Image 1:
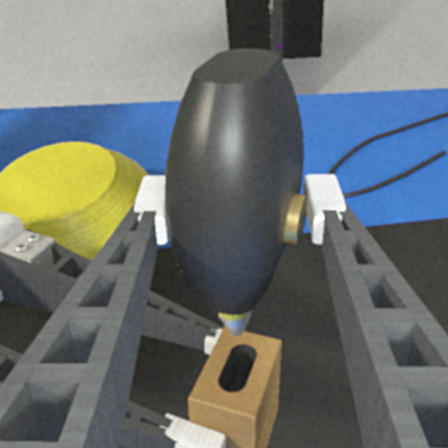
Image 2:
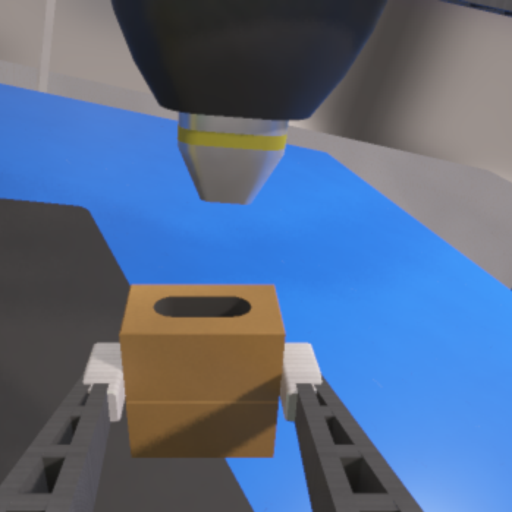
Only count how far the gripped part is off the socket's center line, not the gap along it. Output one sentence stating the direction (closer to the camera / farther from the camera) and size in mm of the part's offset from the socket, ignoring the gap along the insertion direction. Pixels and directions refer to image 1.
The part is 5.0 mm closer to the camera.

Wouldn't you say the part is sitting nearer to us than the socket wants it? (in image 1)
Yes

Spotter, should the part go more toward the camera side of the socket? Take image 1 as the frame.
No

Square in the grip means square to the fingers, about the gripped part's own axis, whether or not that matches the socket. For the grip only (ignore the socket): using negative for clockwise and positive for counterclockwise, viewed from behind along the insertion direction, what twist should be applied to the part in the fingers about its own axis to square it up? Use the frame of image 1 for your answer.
19°

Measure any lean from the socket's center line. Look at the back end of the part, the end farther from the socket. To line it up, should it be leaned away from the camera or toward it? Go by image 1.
Away
